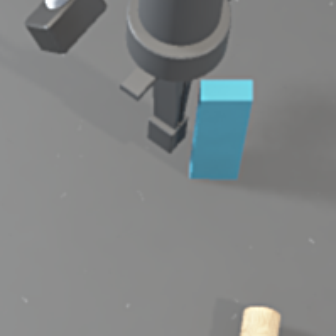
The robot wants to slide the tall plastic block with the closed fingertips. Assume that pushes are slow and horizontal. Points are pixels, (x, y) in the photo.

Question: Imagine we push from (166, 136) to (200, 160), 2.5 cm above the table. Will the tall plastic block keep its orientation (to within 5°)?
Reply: No.
